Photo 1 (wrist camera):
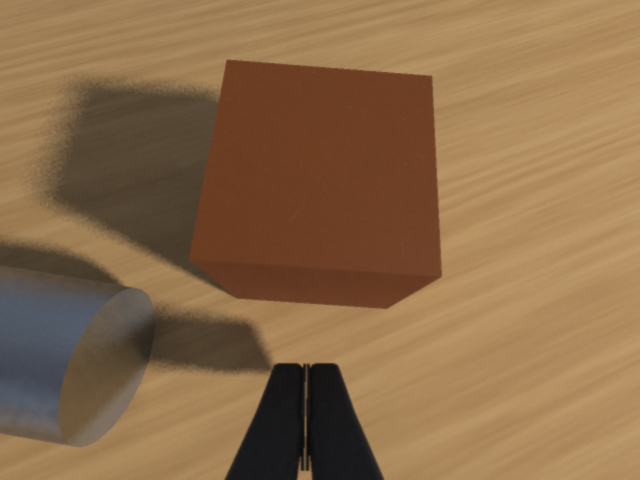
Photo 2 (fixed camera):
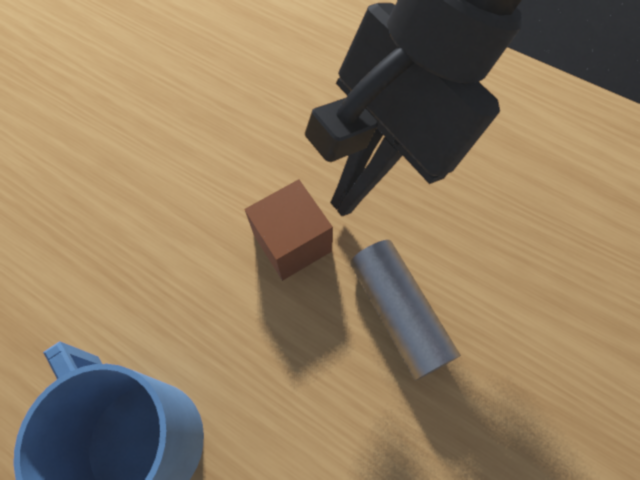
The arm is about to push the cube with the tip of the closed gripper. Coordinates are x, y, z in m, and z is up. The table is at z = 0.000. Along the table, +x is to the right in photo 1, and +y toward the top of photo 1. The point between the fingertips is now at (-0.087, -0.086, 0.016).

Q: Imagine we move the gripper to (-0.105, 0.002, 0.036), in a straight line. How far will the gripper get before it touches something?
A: About 0.019 m
